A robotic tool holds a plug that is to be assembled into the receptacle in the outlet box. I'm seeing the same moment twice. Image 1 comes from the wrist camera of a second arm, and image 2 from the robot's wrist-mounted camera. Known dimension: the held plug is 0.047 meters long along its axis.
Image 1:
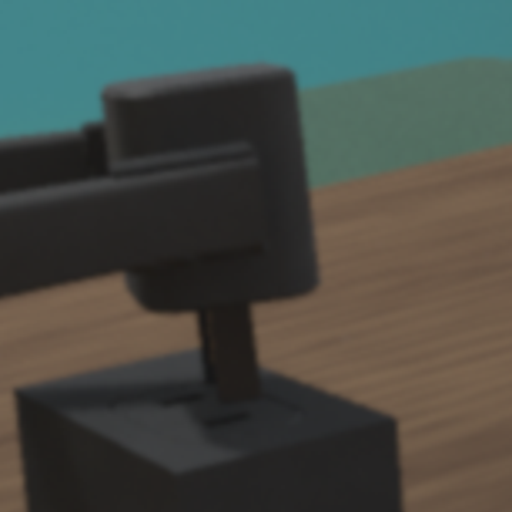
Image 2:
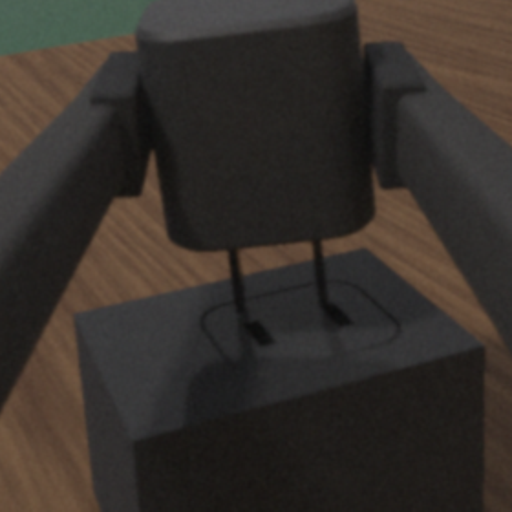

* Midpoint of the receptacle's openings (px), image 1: (204, 410)
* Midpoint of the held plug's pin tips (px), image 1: (232, 391)
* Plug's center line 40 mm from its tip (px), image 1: (199, 126)
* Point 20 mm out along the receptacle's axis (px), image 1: (192, 278)
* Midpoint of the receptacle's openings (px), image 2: (298, 323)
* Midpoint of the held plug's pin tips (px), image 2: (281, 299)
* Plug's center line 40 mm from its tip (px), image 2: (250, 52)
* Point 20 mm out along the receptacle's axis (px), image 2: (292, 200)
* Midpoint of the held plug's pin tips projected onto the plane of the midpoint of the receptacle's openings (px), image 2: (281, 308)
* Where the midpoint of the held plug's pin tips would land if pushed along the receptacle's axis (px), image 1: (233, 402)
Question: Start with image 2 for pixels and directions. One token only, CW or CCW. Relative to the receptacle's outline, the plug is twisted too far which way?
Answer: CW
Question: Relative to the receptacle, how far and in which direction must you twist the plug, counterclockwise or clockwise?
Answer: Twist it 21° counterclockwise.
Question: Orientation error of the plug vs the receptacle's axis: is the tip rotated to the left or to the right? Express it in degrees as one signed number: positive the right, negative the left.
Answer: 4
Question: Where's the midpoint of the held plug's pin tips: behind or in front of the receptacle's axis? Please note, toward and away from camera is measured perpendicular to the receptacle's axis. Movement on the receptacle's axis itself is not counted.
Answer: Behind
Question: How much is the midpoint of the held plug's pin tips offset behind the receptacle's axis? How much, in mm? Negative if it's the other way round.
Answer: 5
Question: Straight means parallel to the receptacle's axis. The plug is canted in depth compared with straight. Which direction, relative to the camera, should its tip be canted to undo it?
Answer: Toward the camera
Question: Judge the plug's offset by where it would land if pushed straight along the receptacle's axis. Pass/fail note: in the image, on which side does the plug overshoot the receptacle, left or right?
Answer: Left
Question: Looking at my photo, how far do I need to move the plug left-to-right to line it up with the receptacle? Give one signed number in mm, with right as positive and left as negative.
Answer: +2 mm
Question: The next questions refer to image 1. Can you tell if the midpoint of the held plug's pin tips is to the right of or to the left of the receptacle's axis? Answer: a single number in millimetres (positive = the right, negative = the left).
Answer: 4
